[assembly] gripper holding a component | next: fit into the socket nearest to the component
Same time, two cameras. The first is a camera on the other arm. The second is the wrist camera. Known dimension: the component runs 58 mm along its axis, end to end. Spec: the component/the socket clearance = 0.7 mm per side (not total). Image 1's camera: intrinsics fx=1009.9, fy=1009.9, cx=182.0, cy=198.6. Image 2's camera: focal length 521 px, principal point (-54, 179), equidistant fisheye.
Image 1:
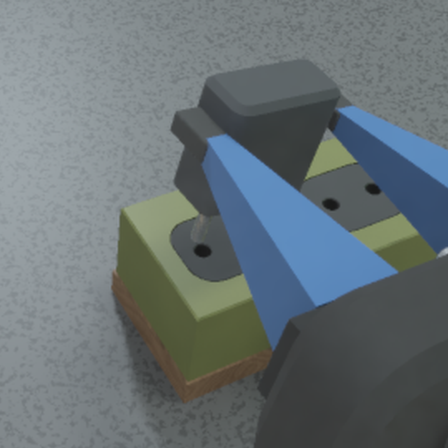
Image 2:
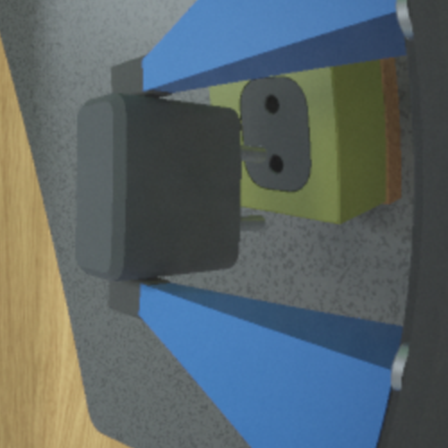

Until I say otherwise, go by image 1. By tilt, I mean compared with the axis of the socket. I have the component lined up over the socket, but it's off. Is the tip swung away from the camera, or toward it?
Toward the camera.
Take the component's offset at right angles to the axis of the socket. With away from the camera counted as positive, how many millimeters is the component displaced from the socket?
-16.4 mm
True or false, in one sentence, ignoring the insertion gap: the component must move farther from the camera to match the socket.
True, it must move farther from the camera.
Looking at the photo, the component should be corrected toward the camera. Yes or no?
No
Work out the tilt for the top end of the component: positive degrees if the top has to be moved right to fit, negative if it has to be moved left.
-8°
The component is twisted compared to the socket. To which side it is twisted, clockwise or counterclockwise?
Counterclockwise
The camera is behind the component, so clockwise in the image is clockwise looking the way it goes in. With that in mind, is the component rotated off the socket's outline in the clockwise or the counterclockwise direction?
It's rotated off in the counterclockwise direction.
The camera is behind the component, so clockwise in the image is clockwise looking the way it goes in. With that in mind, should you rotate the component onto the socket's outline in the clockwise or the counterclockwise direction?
Rotate it in the clockwise direction.
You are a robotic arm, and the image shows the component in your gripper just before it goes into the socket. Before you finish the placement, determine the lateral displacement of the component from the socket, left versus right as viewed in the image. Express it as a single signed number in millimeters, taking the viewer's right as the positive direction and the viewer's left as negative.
-2.6 mm
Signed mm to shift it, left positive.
-2.6 mm
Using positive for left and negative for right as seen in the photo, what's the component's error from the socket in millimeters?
+2.6 mm
